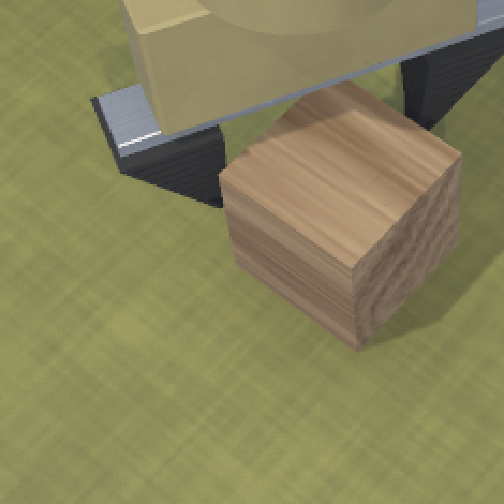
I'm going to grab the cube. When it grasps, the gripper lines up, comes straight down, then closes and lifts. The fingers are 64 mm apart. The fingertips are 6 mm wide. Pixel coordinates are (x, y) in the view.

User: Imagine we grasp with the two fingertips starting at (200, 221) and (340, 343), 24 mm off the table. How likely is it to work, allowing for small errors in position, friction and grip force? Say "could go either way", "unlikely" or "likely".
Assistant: could go either way
